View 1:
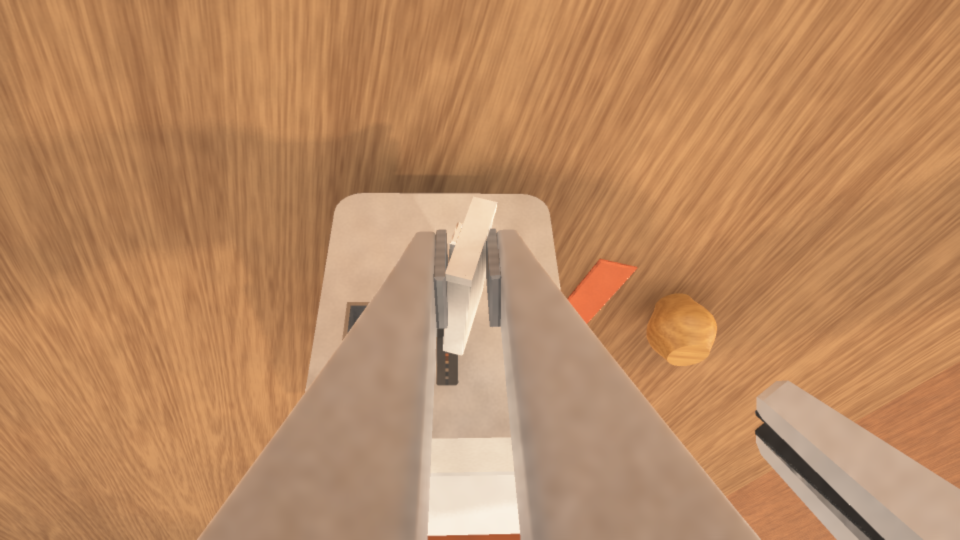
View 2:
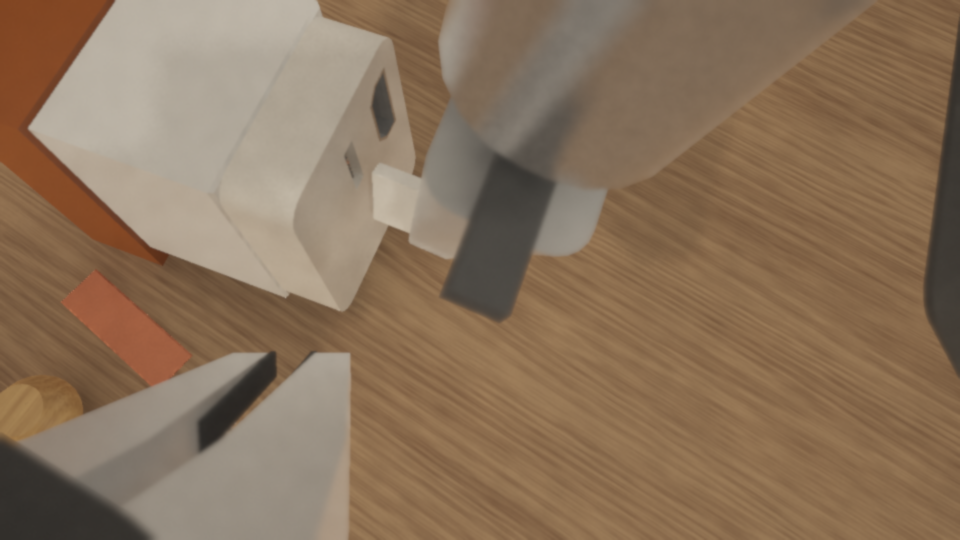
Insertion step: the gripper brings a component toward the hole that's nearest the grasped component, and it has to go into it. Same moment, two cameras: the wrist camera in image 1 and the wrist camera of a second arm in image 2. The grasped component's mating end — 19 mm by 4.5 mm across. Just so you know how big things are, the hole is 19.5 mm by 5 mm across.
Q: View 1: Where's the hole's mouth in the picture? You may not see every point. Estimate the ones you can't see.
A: (447, 347)
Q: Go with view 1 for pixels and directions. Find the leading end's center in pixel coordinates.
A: (463, 318)
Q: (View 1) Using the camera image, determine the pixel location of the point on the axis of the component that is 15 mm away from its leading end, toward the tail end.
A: (468, 278)
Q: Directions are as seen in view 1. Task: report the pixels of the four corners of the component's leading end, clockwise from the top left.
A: (464, 284), (483, 288), (462, 356), (442, 351)
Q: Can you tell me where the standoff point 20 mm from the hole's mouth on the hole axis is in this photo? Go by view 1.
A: (446, 297)
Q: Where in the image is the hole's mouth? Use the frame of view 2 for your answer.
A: (354, 166)
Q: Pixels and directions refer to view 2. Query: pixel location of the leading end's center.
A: (376, 191)
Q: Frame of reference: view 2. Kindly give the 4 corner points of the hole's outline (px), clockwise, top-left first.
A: (351, 140), (363, 175), (356, 190), (343, 155)
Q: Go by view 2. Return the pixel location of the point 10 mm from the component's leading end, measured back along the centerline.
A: (409, 204)
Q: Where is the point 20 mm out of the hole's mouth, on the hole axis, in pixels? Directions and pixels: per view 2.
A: (421, 189)
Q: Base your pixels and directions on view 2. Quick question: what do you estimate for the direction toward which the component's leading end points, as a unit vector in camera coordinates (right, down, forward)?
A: [-0.92, -0.36, 0.17]
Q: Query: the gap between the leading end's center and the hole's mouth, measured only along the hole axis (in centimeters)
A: 0.77
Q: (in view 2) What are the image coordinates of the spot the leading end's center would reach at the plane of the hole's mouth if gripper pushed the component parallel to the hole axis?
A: (350, 182)
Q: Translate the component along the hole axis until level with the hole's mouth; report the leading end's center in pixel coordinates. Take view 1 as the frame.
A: (463, 337)
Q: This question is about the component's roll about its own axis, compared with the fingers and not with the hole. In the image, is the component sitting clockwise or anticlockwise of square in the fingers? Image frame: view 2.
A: clockwise
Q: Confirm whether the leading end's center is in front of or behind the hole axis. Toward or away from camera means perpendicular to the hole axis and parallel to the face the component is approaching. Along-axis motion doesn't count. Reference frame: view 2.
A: behind
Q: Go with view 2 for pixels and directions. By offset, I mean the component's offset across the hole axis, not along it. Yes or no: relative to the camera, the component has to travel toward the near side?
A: Yes
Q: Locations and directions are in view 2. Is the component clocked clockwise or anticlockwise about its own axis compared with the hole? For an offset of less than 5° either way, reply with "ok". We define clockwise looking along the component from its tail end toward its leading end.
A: clockwise
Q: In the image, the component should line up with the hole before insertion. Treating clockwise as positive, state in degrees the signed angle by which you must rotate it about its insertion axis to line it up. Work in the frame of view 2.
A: -15.8°
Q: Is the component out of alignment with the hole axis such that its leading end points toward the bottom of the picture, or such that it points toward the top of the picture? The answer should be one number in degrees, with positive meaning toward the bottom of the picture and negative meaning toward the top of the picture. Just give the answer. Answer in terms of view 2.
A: -2.1
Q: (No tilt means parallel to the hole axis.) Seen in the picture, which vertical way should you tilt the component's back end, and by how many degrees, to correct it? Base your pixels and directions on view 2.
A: Up, 2.1°
